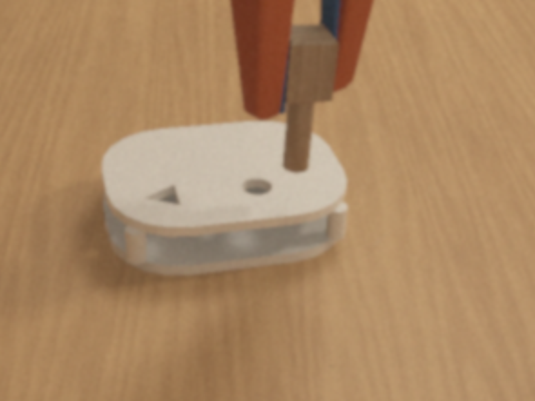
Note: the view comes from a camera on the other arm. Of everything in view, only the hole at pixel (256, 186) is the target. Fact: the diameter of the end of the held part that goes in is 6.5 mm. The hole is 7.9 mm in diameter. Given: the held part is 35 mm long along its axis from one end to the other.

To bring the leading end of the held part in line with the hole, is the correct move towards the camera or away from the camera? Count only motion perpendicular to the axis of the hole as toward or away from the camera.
away
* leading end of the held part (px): (295, 166)
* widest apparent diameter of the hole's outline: 31 px
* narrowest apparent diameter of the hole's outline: 17 px
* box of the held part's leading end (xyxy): [282, 159, 308, 173]
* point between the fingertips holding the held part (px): (300, 101)
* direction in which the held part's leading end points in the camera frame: [-0.07, 0.90, 0.43]
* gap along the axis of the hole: 10.7 mm
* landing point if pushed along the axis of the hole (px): (292, 203)
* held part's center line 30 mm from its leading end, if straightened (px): (303, 54)
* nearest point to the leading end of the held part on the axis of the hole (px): (258, 150)
